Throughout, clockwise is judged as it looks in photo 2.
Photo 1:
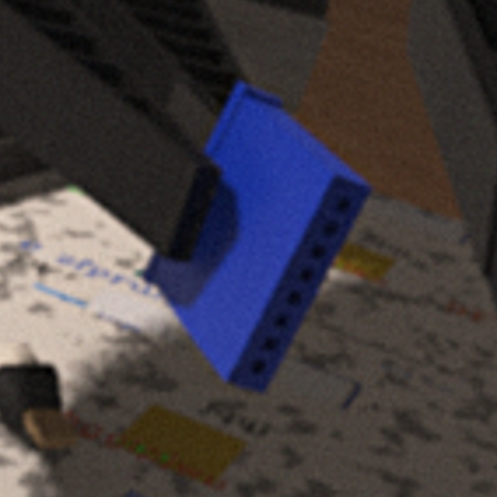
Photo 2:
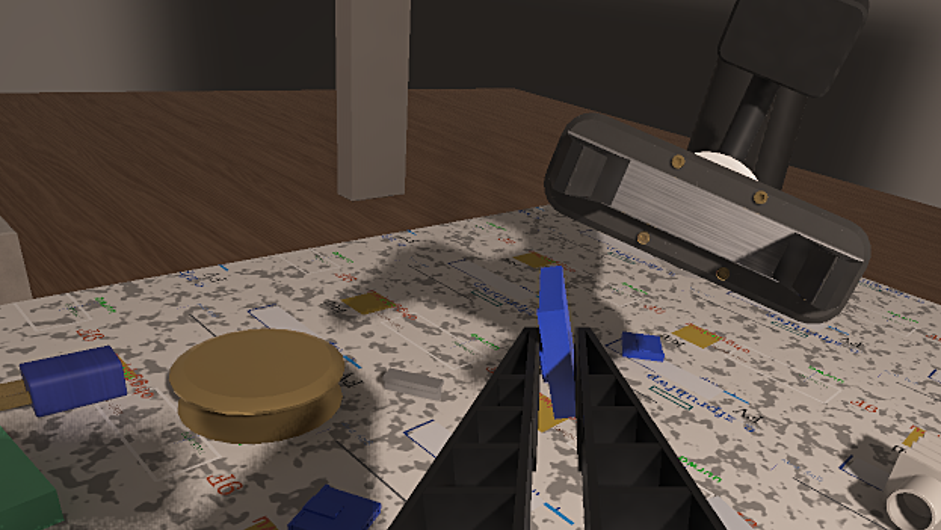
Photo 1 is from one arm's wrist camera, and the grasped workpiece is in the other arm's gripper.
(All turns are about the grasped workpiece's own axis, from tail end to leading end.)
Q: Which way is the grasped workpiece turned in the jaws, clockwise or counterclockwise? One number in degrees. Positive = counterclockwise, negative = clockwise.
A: +7.6

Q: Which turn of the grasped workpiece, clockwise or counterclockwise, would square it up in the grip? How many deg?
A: 7.6 degrees clockwise
